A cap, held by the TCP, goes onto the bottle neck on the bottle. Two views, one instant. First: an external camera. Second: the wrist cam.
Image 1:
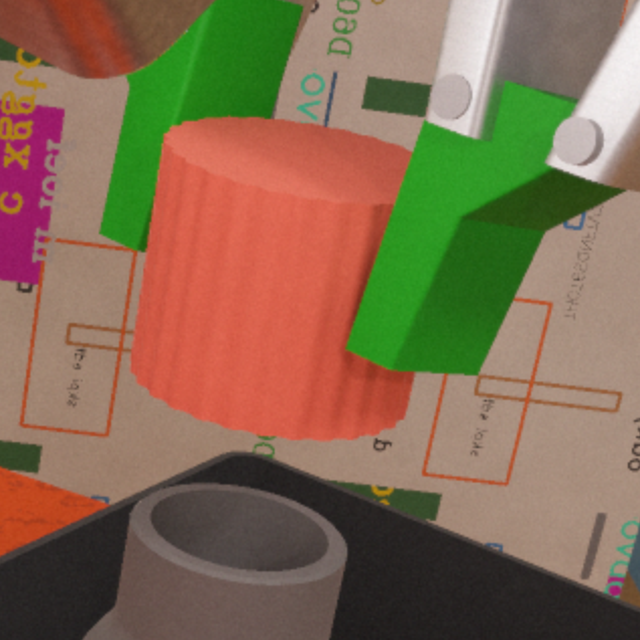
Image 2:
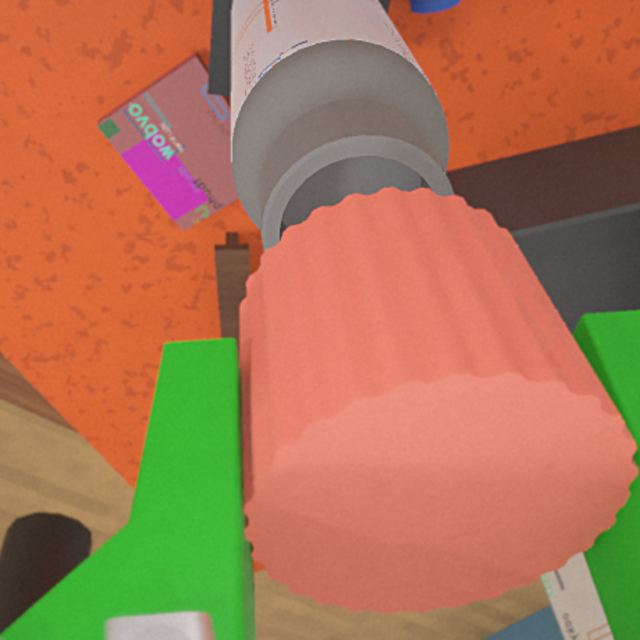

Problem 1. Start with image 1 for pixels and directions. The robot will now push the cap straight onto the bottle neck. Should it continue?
Yes. It's lined up and straight, so slide it straight on.
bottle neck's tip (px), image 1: [239, 529]
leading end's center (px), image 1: [268, 383]
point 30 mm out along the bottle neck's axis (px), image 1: [284, 290]
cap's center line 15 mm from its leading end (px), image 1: [291, 259]
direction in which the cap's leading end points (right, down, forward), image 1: [-0.14, 0.90, 0.42]
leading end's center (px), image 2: [382, 320]
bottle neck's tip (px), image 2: [359, 232]
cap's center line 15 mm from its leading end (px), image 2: [409, 416]
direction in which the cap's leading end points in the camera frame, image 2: [-0.07, -0.67, 0.74]
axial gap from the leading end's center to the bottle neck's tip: 18.6 mm
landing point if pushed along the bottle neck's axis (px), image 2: [359, 234]
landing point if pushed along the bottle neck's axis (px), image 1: [241, 528]
